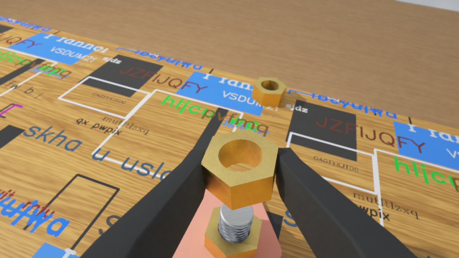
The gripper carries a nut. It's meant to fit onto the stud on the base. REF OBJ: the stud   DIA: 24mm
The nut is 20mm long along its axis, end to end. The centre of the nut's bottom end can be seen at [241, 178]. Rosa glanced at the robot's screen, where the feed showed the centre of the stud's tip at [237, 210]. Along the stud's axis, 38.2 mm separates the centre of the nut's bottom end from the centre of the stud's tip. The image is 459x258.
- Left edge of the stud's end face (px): [221, 207]
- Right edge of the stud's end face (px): [252, 213]
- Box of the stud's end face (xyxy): [221, 197, 252, 225]
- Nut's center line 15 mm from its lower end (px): [240, 161]
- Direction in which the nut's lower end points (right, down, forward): [0.04, 0.76, 0.65]
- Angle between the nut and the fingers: 64°
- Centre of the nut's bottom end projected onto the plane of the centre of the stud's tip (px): [235, 213]
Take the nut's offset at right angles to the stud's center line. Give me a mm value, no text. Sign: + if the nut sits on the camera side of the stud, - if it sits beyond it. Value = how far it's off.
2.2
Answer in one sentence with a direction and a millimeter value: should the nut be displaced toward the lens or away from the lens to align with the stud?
It should be displaced 2.2 mm away from the lens.
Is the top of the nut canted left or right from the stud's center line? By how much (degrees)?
7° left
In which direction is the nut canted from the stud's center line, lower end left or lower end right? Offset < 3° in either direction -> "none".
Right
